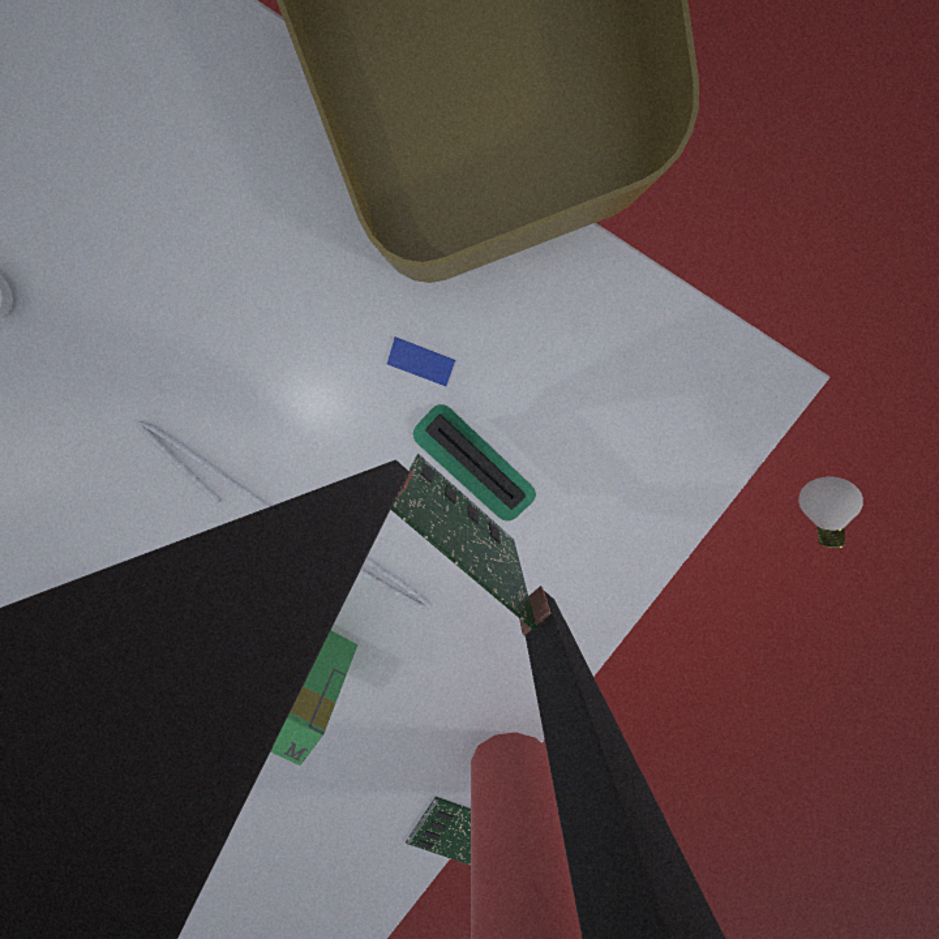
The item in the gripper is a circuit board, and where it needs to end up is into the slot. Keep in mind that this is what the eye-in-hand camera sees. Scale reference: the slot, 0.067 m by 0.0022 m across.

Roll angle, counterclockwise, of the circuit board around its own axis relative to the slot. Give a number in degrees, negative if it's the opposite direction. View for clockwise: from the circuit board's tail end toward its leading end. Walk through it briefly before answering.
Across its leading end, its midline runs from (419, 455) to (511, 538)
Matched to the slot, that would run from (419, 455) to (511, 538)
So it's rolled about 0°
=> 0
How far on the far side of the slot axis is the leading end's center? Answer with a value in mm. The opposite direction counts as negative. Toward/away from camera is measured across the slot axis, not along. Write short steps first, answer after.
Leading end at (466, 498), slot at (476, 464)
Gap along the axis ≈ 60.1 mm
Pushed straight in, it lands at (467, 466)
Its miss has a component of 1.9 px farther from the camera
Scale that way ≈ 1.49 px/mm
Offset = 1.9 / 1.49 = 1.3 mm
=> 1.3
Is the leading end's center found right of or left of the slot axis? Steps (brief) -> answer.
Leading end at (466, 498), slot at (476, 464)
Gap along the axis ≈ 60.1 mm
Pushed straight in, it lands at (467, 466)
Its miss has a component of 9.9 px left
Scale that way ≈ 1.54 px/mm
Offset = 9.9 / 1.54 = 6.4 mm
=> Left
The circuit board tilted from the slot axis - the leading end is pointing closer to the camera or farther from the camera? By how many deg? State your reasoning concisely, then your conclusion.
If it were straight, the circuit board would be seen about 20° from end-on
It's seen about 20° from end-on
Its tail end leans 20 - 20 = 0°
=> 0°
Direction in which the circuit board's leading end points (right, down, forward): [0.00, -0.29, 0.96]
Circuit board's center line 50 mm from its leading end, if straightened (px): (466, 544)
